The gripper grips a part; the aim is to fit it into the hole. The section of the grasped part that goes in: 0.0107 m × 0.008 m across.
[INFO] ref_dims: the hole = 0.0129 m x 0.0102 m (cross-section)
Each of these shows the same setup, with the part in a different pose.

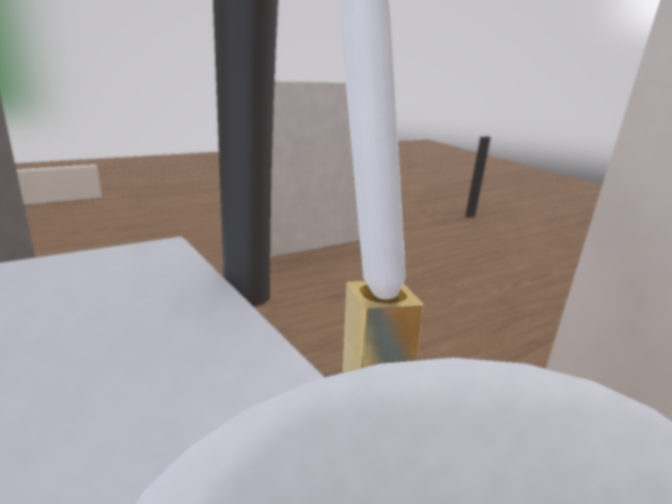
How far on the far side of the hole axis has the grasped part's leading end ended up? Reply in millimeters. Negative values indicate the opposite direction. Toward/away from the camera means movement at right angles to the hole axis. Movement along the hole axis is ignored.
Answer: -1.5
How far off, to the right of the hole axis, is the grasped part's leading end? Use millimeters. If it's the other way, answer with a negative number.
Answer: 0.6
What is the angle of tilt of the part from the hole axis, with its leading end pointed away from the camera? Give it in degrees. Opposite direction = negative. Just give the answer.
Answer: 3
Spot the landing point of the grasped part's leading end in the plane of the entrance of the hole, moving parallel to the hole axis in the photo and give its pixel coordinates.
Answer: (385, 295)
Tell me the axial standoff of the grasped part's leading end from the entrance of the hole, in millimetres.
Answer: 0.5

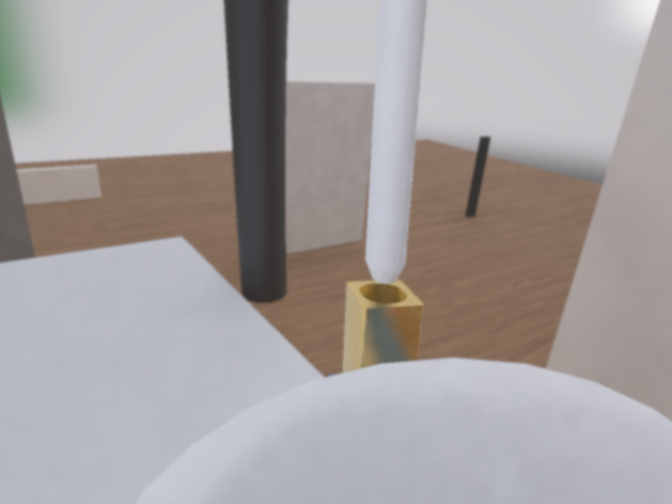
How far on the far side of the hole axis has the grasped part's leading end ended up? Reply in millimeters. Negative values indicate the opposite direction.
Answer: 0.0
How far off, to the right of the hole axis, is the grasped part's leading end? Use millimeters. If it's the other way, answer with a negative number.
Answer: 0.0
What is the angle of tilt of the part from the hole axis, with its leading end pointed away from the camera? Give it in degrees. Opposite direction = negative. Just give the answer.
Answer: 0
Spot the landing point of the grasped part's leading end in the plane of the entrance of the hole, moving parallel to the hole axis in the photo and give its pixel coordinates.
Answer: (382, 292)
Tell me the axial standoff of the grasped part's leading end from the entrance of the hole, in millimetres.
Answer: 3.4

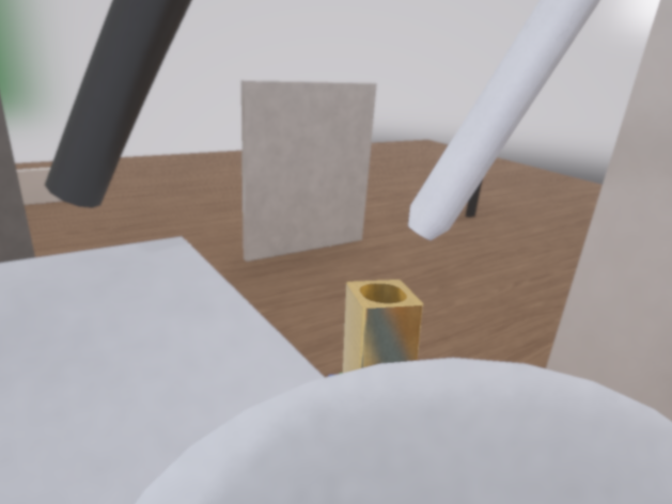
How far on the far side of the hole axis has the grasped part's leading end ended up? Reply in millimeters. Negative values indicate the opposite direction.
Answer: 2.2
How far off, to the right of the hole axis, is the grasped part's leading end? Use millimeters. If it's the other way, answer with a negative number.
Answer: 7.1
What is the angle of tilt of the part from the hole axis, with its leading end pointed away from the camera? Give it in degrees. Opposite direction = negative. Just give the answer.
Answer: -6
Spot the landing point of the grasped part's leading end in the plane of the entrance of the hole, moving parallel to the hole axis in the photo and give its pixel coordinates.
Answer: (414, 292)
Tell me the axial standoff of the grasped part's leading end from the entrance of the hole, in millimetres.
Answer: 14.1

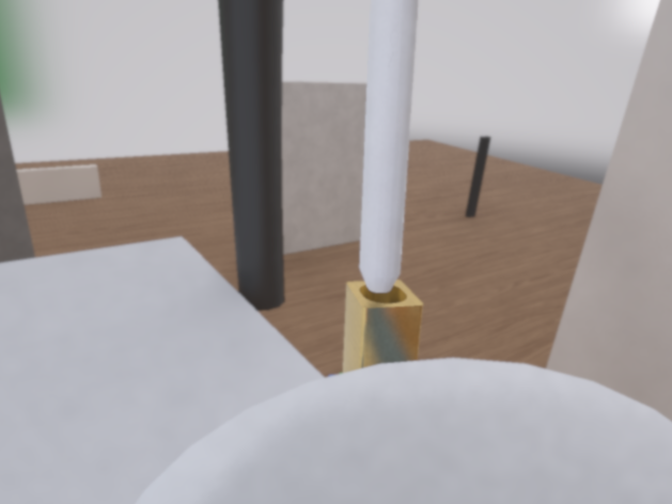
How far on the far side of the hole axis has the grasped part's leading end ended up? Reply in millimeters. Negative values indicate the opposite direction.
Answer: -3.8
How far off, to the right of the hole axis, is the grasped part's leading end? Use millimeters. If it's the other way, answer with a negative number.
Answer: -1.0
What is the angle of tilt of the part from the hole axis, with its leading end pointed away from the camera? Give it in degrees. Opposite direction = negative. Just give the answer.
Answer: -1
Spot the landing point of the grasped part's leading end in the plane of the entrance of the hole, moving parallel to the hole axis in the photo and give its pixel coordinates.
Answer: (377, 298)
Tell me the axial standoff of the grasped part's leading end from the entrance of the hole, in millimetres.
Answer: 2.6

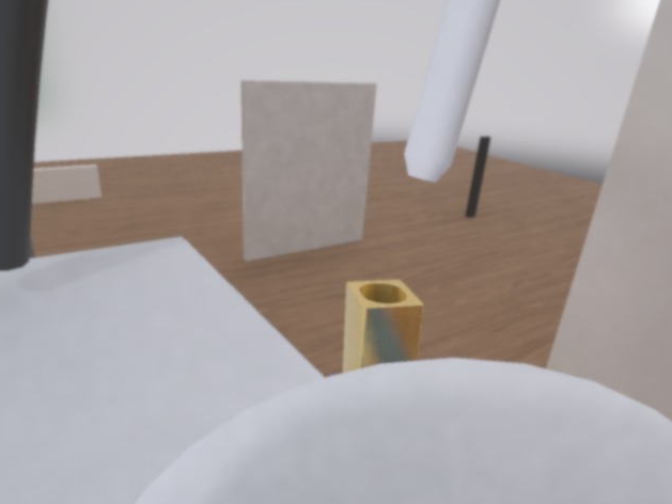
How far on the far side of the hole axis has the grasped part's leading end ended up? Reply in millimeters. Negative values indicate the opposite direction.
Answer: 2.9
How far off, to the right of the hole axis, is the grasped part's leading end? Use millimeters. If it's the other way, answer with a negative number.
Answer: 6.6
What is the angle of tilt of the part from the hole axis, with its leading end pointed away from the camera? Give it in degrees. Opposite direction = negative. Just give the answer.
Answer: -4
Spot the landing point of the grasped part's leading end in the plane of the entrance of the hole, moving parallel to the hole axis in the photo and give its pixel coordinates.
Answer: (411, 290)
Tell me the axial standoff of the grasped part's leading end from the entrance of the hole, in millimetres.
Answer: 25.9

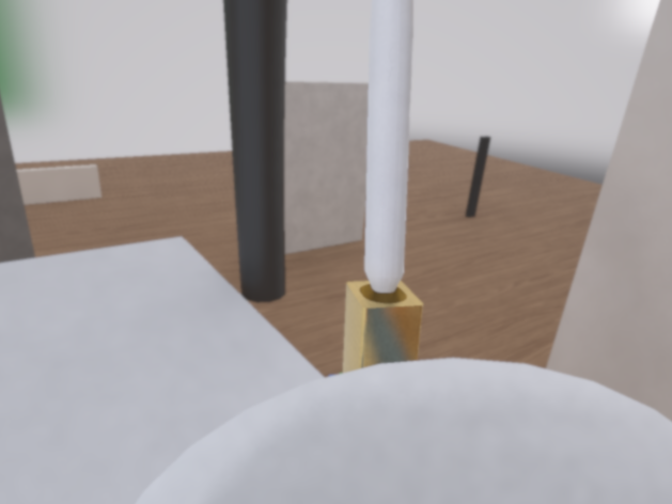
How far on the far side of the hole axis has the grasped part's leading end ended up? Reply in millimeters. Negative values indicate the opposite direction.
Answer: 1.5
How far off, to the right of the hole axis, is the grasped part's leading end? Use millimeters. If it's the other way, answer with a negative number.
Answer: 0.0
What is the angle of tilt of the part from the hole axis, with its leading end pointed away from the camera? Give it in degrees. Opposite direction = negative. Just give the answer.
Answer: -5
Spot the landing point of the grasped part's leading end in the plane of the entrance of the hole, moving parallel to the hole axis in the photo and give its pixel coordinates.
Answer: (383, 290)
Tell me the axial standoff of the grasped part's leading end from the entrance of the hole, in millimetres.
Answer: 0.4

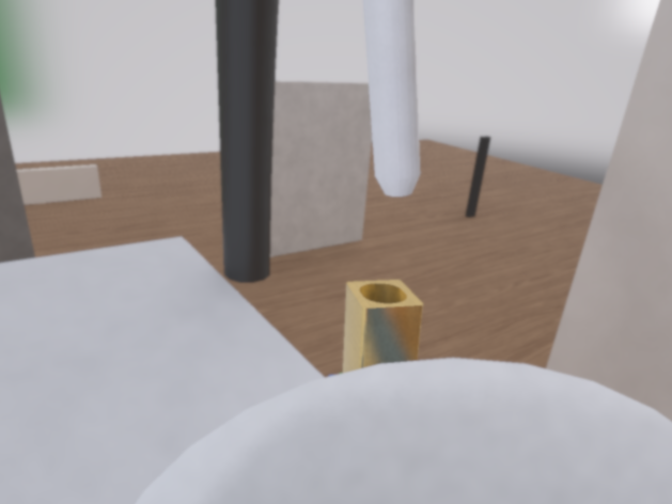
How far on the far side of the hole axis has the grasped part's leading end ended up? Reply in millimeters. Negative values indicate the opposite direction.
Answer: 0.8
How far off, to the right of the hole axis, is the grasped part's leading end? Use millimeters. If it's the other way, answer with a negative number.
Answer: 1.8
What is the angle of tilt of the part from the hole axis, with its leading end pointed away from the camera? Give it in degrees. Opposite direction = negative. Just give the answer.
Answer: 2
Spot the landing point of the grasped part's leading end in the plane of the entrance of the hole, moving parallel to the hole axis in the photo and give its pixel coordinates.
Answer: (390, 292)
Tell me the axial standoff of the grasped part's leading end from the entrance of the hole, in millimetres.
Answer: 22.7

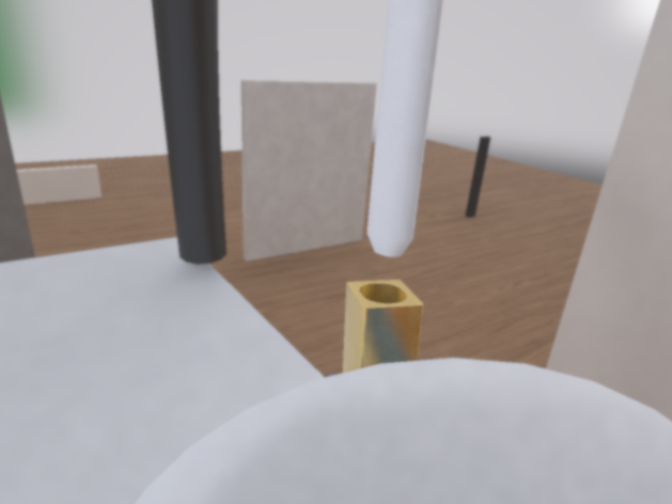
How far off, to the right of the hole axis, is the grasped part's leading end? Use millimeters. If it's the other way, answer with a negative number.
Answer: 0.5
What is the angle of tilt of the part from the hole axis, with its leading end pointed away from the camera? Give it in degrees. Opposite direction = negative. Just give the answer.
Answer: 0
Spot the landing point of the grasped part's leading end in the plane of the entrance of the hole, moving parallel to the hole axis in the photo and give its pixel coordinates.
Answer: (385, 293)
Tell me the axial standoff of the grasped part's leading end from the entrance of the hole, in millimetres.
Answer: 9.7
